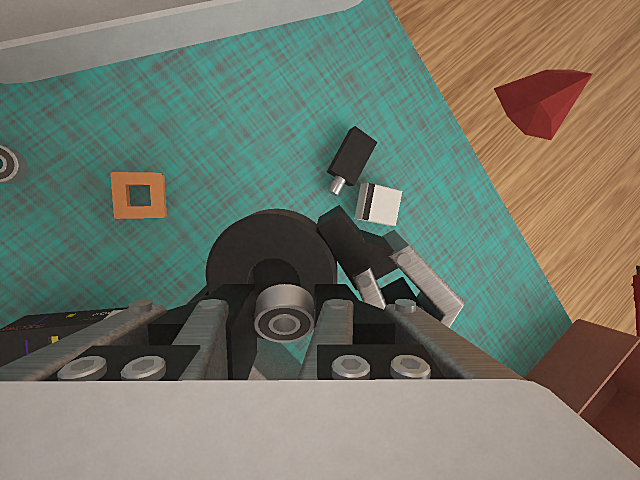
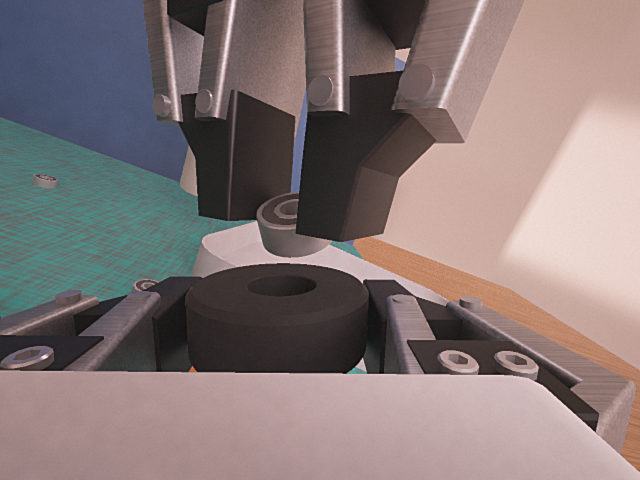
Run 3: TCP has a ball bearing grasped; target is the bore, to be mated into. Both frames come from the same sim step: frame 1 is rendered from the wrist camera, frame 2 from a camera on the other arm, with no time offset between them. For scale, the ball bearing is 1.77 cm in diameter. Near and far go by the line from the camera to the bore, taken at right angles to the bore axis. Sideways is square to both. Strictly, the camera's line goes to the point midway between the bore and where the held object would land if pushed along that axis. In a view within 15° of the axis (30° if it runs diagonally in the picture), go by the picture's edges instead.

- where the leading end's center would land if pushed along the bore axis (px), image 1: (291, 288)
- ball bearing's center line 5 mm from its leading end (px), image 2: (295, 218)
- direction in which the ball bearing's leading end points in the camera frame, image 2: [0.10, 0.82, 0.56]
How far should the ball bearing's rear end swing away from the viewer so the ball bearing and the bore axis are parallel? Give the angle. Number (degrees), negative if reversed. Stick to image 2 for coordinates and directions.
+24
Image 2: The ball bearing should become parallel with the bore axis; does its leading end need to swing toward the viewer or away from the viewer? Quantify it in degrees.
toward, 24°
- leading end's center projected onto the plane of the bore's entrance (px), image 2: (298, 289)
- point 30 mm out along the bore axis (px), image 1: (250, 324)
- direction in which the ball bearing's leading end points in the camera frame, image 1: [-0.06, -0.60, 0.79]
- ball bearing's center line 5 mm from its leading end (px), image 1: (284, 317)
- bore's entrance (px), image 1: (273, 283)
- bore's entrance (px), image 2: (281, 284)
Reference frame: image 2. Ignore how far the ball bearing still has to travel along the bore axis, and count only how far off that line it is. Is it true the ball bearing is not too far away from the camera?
Yes
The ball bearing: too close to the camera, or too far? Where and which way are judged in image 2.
Too close
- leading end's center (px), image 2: (298, 235)
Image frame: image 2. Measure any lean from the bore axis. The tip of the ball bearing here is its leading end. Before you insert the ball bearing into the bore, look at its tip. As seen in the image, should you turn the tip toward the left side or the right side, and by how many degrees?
The left side, 9 degrees
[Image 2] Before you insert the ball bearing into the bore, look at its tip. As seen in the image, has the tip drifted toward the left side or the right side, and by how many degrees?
The right side, 9 degrees
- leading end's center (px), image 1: (285, 304)
